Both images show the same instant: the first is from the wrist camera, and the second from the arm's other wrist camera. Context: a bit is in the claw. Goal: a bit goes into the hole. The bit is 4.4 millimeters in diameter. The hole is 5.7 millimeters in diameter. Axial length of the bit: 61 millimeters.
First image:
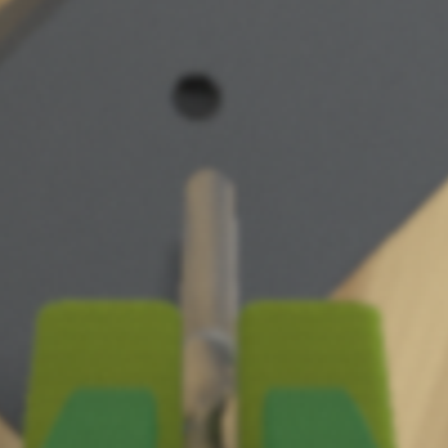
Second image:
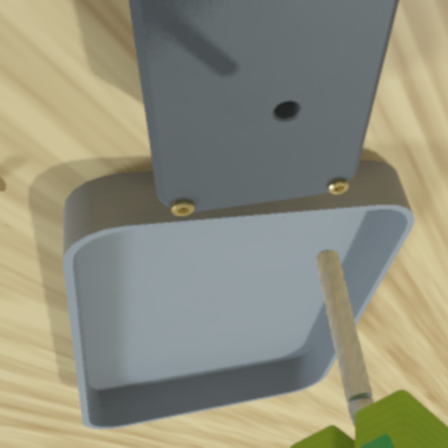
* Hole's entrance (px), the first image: (195, 98)
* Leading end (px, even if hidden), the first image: (209, 190)
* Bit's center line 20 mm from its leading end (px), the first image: (209, 306)
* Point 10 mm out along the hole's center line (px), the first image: (194, 130)
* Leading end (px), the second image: (326, 254)
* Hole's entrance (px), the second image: (287, 111)
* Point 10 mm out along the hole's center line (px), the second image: (297, 147)
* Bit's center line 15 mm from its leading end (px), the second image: (343, 328)
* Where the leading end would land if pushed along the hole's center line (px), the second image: (290, 121)
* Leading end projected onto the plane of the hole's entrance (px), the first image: (210, 72)
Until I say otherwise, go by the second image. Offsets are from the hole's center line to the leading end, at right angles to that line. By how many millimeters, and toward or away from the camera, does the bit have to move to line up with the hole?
4 mm toward the camera.
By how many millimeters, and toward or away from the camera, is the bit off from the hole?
4 mm away from the camera.
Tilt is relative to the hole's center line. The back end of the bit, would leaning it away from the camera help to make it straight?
Yes
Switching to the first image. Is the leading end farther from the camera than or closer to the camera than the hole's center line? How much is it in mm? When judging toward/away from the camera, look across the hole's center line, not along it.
3 mm closer
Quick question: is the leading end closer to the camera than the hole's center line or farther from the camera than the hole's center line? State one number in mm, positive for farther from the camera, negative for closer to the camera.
-3
